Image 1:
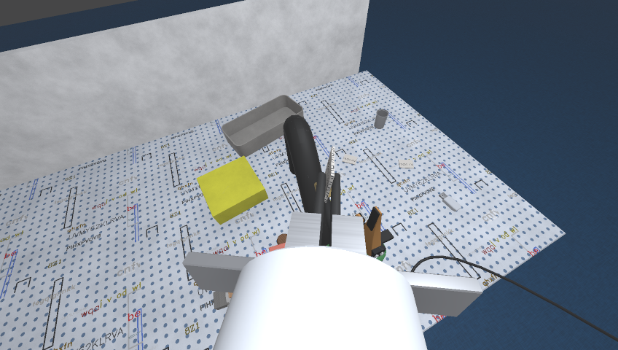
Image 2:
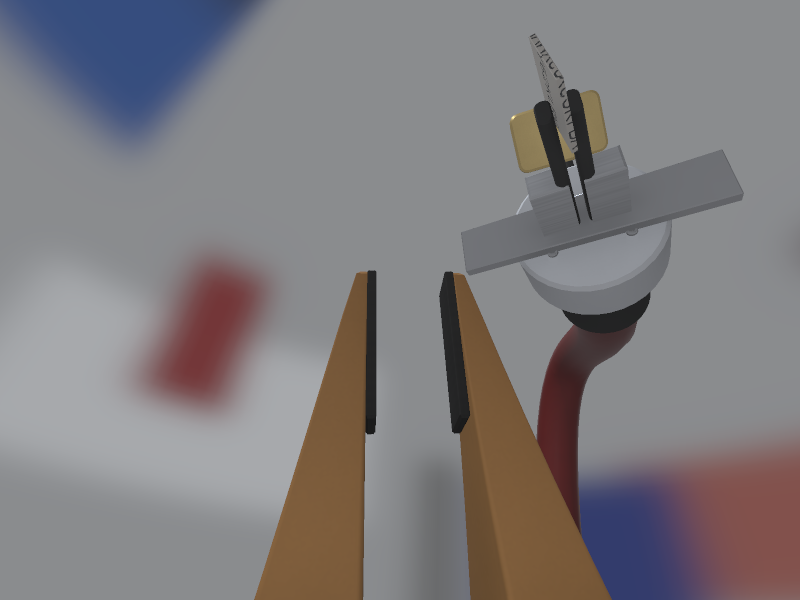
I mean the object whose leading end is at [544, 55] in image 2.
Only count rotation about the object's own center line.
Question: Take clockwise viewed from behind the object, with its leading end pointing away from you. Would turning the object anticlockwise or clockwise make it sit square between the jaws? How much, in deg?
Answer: 9.5° anticlockwise

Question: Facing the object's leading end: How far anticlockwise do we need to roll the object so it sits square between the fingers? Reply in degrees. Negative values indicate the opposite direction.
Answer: -9.5

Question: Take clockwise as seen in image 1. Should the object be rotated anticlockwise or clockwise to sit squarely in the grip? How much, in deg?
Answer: 9.5° anticlockwise
